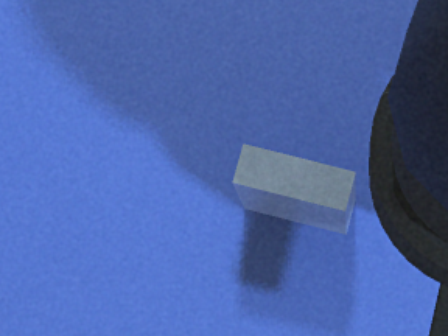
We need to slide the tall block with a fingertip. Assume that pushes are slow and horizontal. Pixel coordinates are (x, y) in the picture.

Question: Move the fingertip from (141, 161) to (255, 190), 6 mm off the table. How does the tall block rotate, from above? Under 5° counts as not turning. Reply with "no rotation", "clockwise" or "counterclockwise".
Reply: no rotation
